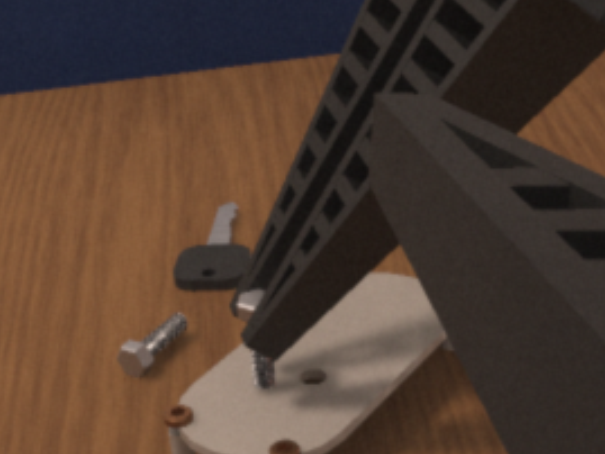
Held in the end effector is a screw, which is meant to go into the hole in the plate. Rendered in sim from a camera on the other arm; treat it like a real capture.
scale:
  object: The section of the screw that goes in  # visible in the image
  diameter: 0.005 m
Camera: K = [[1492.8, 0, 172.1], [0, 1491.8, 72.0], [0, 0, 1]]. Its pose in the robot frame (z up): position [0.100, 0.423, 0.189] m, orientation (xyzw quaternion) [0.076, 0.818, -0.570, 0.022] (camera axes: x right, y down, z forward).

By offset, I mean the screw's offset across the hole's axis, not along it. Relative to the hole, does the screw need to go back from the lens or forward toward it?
Back from the lens, 2.8 mm.

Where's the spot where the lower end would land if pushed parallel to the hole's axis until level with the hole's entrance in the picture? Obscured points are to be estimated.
[265, 388]

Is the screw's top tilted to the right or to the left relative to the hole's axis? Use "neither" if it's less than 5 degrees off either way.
neither

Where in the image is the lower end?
[264, 384]

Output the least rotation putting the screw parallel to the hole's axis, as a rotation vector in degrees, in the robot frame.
[-1, 1, 0]

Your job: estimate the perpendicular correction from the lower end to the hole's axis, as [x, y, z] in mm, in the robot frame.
[-10.7, -1.6, 0.0]

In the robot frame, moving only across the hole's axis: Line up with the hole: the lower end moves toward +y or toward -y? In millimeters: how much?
1.6 mm -y

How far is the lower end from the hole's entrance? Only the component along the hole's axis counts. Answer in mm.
1.2 mm

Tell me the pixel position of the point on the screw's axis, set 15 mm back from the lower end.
[258, 322]

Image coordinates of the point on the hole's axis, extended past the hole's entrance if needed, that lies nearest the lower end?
[312, 372]

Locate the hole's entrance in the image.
[313, 376]

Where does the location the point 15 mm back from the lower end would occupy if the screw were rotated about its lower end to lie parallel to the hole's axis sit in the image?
[257, 323]

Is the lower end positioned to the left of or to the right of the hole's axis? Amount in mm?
10.4 mm left

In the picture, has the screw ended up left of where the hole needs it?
Yes

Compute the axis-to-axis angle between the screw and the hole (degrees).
1.4
